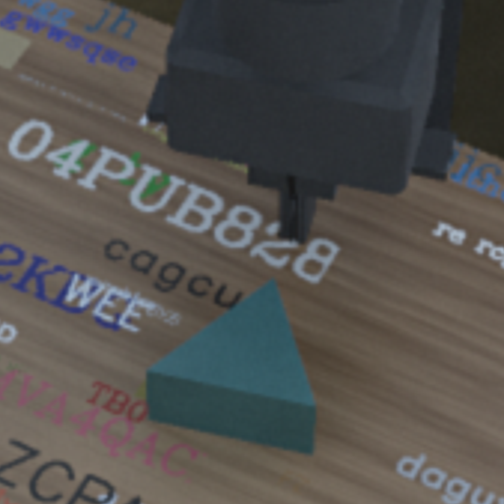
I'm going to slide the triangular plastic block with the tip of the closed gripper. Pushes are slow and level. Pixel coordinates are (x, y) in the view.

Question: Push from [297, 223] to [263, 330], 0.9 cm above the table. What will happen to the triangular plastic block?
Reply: It slides along with almost no turn.
